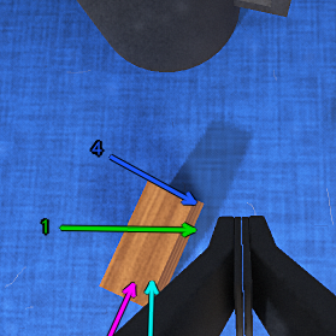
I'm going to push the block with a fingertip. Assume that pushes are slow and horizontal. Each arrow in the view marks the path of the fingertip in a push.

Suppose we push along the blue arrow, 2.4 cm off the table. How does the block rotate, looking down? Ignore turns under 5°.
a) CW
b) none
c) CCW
a
